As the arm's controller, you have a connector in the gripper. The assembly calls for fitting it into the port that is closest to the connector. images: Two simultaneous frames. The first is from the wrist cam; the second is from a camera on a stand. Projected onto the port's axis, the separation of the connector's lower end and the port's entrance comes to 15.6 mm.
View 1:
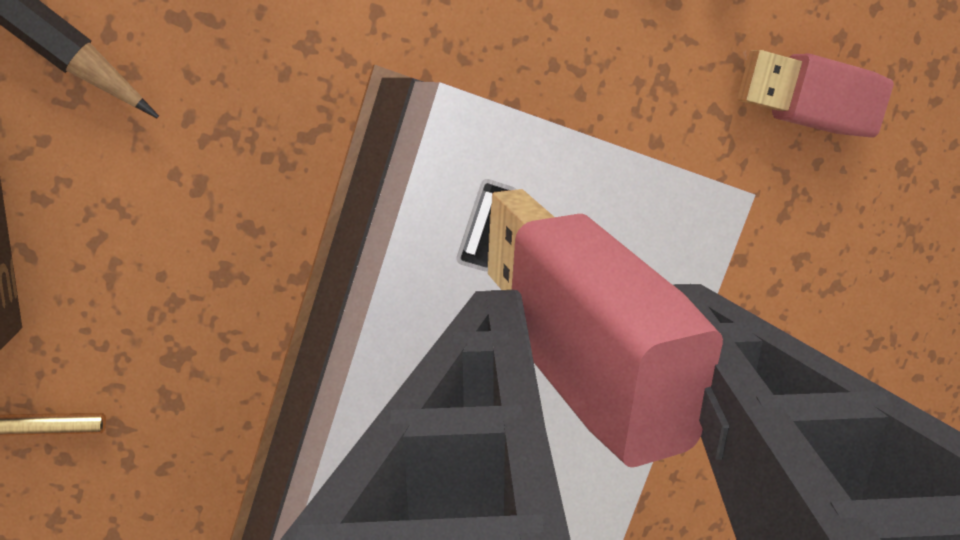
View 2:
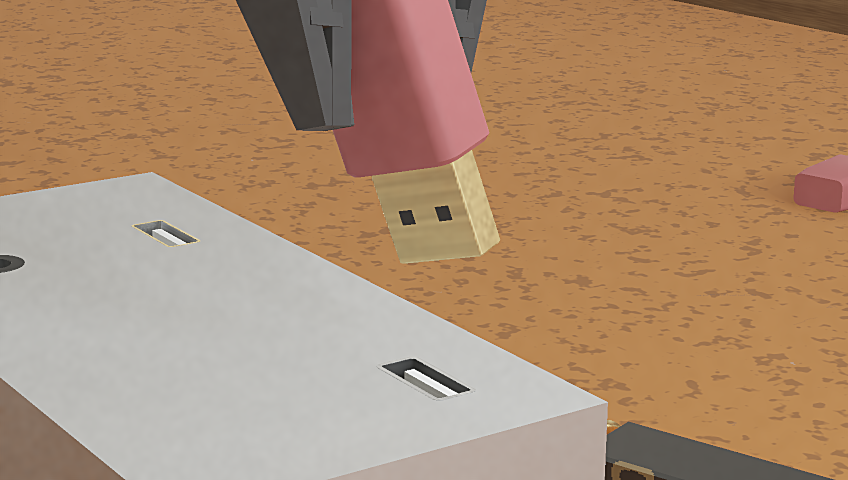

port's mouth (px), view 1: (486, 225)
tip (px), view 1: (504, 232)
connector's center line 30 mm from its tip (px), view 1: (630, 359)
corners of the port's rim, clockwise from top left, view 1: (485, 182), (514, 191), (488, 268), (459, 260)
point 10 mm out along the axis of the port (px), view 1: (505, 238)
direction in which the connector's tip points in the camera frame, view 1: [-0.40, -0.47, 0.79]
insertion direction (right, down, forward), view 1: [-0.25, -0.23, 0.94]
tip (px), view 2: (450, 253)
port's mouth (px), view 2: (425, 378)
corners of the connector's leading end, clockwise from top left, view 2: (399, 264), (420, 249), (502, 241), (482, 256)
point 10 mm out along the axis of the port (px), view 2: (426, 298)
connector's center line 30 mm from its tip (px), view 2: (370, 8)
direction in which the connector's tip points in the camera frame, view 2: [0.30, 0.92, 0.27]
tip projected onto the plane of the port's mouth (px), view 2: (448, 377)
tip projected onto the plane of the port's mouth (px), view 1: (475, 212)
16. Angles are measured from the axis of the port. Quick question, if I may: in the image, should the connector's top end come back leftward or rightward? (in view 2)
It should come back 18° rightward.
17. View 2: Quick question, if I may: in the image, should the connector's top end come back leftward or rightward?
It should come back 18° rightward.
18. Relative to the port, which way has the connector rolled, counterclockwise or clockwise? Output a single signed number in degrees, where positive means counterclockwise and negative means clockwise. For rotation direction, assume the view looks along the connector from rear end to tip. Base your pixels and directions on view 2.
+22
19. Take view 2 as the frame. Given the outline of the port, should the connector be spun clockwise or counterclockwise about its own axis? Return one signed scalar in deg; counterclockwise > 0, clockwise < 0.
-22
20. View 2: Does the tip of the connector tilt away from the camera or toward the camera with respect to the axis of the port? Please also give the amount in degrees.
toward, 1°
